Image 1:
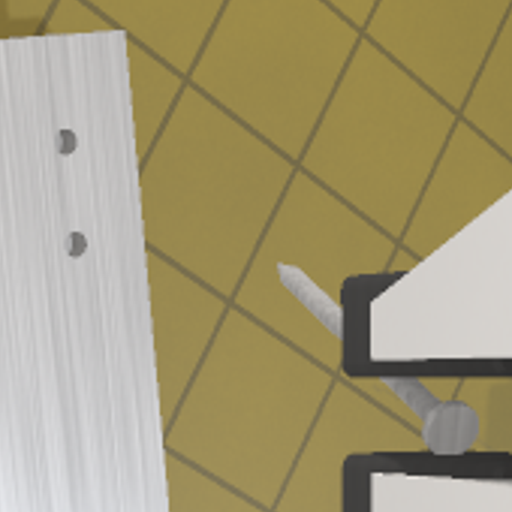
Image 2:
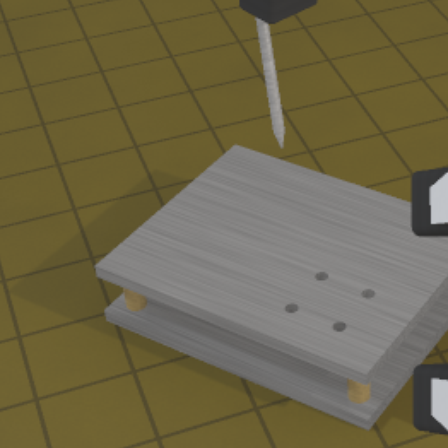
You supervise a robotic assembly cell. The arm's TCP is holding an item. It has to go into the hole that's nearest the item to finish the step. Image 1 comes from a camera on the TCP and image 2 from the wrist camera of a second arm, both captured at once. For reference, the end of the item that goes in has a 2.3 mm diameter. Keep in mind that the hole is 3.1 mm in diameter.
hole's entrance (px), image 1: (75, 244)
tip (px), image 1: (278, 264)
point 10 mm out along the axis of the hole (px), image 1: (119, 248)
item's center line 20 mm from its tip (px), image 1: (357, 339)
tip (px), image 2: (281, 147)
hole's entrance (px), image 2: (291, 308)
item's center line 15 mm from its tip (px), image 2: (270, 74)
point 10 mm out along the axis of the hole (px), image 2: (288, 274)
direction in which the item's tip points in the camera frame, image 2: [0.12, 0.94, 0.32]
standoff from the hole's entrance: 42.7 mm
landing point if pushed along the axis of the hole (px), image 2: (295, 305)
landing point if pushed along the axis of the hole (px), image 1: (67, 244)
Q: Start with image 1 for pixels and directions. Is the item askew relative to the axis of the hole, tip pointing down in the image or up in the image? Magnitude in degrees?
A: 19° up
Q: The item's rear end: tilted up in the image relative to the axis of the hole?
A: no
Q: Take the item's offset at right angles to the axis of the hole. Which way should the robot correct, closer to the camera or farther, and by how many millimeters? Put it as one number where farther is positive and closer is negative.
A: +1.1 mm
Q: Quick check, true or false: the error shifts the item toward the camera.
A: True
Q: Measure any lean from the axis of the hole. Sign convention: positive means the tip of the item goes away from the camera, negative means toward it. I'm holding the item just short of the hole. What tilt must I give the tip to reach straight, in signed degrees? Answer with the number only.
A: -11
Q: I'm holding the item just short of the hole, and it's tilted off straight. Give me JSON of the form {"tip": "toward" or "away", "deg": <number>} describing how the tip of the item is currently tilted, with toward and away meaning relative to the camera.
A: {"tip": "away", "deg": 11}
